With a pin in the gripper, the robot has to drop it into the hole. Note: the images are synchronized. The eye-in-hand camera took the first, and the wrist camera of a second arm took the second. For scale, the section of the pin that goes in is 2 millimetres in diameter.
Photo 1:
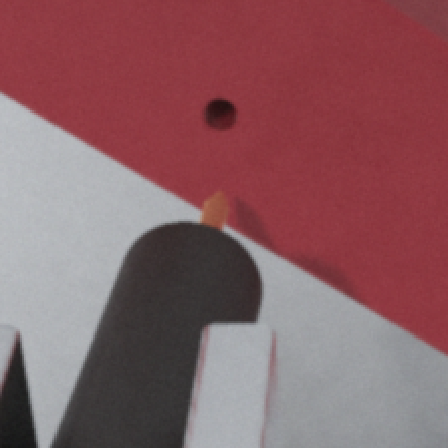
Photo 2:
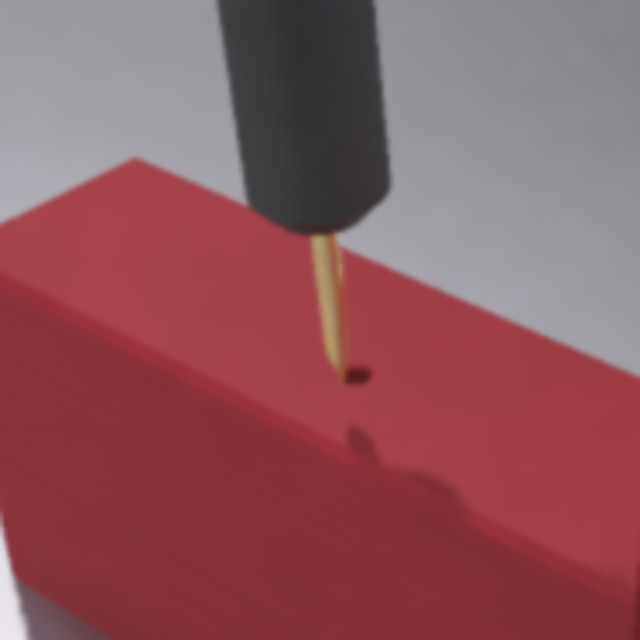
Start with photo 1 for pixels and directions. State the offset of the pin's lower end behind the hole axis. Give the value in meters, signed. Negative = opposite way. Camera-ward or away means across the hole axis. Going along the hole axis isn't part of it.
0.0053
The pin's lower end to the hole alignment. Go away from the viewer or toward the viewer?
Toward
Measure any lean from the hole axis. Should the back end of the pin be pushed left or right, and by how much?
Right, 2.9°
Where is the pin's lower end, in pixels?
(221, 192)
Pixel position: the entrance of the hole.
(220, 116)
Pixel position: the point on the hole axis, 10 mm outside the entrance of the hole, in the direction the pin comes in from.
(209, 168)
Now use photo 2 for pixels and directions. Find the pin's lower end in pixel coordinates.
(342, 381)
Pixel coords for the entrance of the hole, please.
(355, 374)
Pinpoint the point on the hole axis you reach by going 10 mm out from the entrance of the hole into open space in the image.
(348, 264)
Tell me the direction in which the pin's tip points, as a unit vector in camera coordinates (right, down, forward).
[0.08, 0.73, 0.68]
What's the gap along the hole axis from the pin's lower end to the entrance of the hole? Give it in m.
0.0028 m
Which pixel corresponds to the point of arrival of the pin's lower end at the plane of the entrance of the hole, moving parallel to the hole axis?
(344, 411)
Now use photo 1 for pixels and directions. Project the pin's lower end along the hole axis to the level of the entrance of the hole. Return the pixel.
(224, 177)
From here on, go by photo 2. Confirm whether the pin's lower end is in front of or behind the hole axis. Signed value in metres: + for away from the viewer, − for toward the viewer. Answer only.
-0.0053
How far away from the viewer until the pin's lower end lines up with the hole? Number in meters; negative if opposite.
0.0053
